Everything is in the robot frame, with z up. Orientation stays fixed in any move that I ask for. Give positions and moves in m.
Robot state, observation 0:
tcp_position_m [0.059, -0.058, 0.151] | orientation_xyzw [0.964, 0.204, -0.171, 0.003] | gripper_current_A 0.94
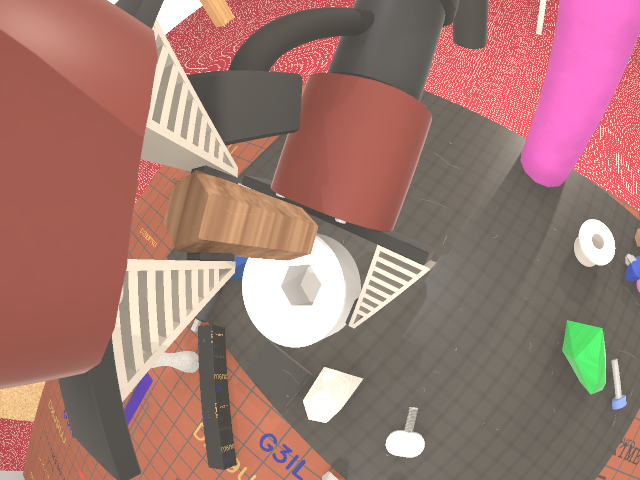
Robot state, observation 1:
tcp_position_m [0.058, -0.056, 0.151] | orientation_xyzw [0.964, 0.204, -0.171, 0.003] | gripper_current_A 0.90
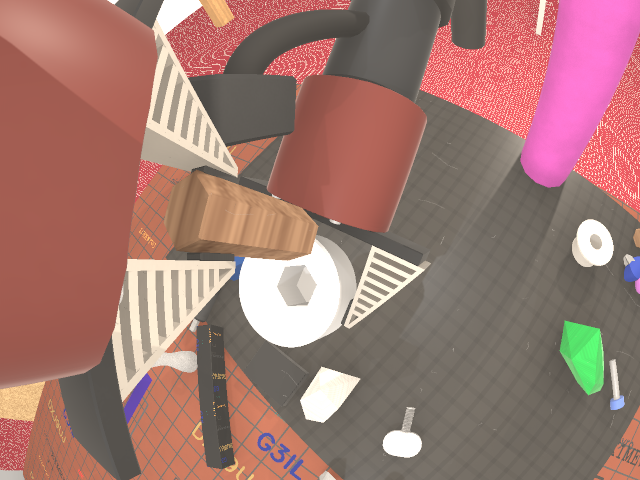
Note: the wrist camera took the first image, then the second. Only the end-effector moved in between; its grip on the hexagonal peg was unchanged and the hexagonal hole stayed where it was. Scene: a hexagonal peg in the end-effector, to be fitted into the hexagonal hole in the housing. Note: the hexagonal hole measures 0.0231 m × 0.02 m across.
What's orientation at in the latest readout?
[0.964, 0.204, -0.171, 0.003]
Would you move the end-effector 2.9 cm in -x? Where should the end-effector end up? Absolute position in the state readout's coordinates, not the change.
[0.029, -0.056, 0.151]
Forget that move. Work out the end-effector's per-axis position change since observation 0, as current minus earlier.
[-0.001, 0.002, 0.000]
